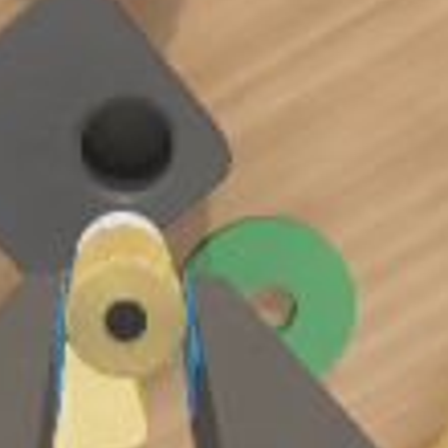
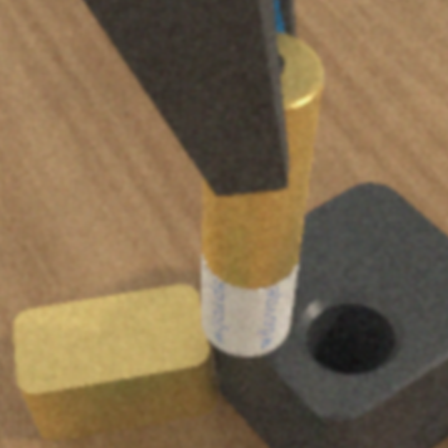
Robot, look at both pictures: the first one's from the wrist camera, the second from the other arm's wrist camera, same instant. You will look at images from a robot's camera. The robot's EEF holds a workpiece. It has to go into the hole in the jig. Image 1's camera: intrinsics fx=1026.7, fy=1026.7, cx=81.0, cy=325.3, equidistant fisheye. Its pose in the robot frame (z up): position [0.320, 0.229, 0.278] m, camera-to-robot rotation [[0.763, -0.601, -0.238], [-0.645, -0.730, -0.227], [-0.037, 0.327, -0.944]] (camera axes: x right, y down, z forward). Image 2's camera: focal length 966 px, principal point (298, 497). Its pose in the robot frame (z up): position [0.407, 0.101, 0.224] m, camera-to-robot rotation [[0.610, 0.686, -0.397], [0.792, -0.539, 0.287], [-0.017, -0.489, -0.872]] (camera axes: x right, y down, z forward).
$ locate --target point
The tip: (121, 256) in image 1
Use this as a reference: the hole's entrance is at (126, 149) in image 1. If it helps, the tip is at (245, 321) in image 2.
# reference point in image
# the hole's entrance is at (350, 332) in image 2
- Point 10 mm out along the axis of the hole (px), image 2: (351, 305)
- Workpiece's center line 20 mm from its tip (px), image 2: (249, 263)
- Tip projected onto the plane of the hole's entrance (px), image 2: (245, 327)
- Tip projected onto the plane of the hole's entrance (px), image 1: (121, 254)
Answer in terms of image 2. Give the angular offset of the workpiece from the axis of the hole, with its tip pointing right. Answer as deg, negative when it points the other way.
-6.5
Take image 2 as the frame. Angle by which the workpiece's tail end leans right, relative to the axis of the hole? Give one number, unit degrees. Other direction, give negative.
6.5
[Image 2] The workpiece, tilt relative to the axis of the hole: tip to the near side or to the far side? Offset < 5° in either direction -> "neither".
neither
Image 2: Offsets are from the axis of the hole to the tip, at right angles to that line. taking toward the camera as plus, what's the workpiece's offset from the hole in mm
-2.6 mm
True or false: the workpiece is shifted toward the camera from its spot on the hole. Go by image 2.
False
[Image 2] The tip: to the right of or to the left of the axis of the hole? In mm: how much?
25.0 mm left
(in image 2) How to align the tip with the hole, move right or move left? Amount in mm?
25.0 mm right
